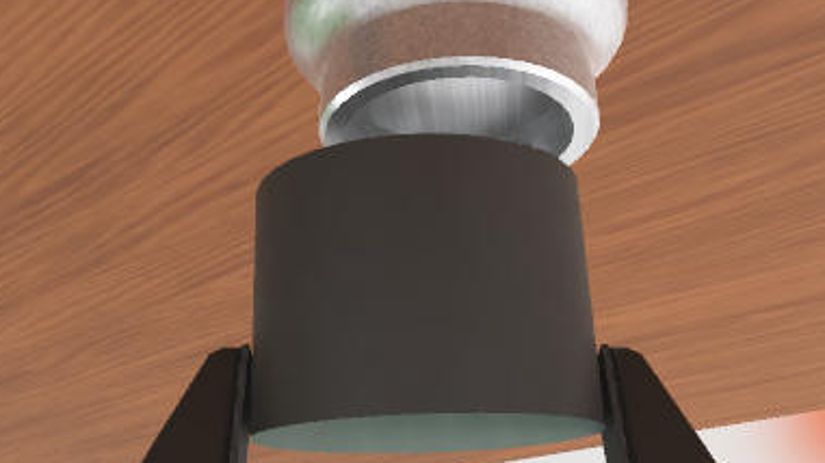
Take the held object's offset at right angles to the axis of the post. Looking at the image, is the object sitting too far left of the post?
Yes
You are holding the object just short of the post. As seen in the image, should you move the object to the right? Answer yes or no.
Yes
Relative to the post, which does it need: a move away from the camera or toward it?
away
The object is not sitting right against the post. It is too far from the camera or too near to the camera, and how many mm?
Too near to the camera, by 2.5 mm.
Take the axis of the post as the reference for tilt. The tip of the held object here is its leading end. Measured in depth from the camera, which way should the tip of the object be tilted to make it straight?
Away from the camera
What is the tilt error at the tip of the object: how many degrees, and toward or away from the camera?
5.7° toward the camera
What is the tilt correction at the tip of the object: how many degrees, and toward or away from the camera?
5.7° away from the camera
